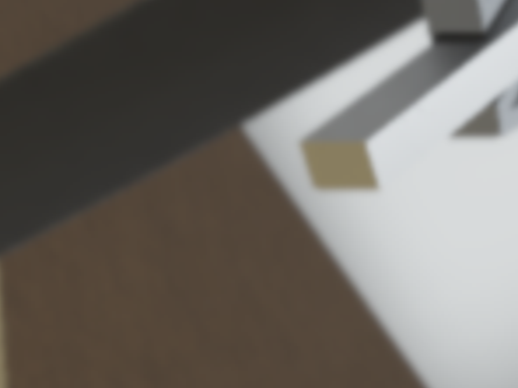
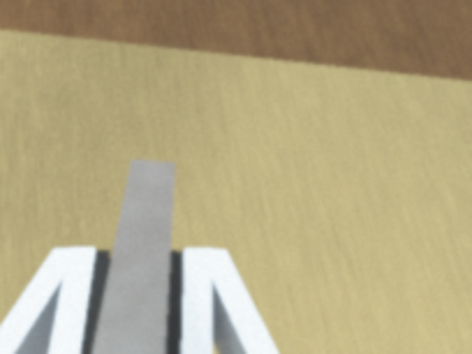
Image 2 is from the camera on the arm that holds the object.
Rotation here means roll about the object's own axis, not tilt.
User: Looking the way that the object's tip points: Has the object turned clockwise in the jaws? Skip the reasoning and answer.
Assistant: Yes

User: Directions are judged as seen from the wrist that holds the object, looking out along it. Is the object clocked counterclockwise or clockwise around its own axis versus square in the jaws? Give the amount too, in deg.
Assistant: 5 degrees clockwise

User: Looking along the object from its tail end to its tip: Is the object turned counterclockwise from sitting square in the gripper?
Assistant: No

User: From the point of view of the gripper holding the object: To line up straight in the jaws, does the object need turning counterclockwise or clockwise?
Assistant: Counterclockwise
